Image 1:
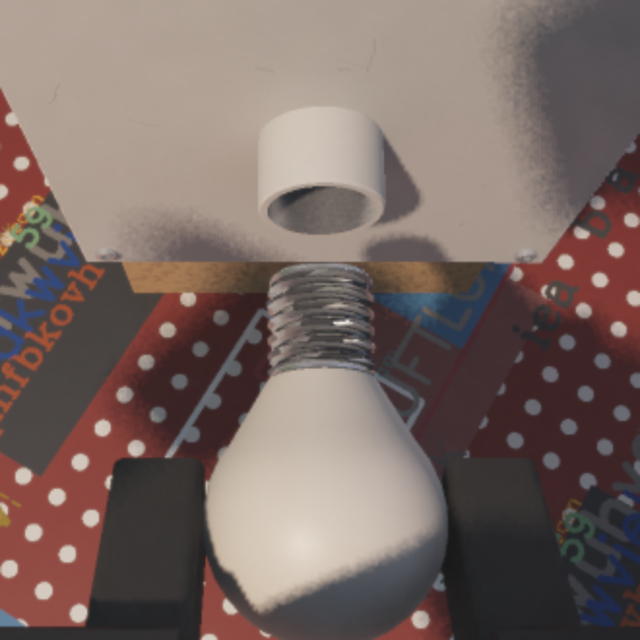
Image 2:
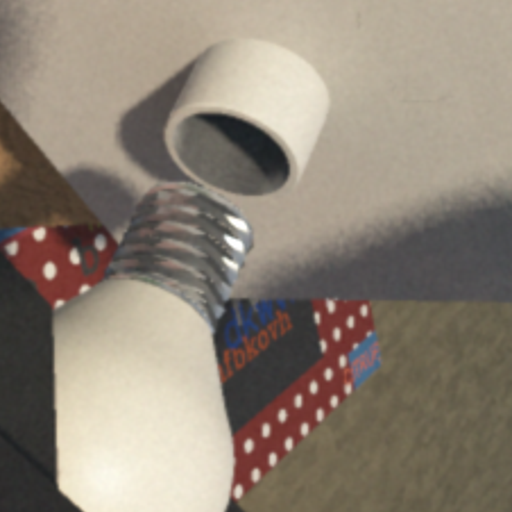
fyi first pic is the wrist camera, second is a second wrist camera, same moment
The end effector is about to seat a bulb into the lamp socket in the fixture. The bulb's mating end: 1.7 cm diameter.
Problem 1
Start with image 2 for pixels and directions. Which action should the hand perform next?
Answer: It's lined up and straight, so slide it straight in.
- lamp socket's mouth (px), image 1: (321, 211)
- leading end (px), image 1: (320, 280)
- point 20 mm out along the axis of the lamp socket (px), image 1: (323, 327)
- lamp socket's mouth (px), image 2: (230, 155)
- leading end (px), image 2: (198, 218)
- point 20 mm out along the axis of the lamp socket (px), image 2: (178, 265)
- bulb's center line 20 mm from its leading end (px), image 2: (142, 335)
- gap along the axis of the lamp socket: 1.2 cm
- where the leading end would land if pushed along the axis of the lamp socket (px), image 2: (228, 153)
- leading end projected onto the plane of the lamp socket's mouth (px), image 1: (319, 211)
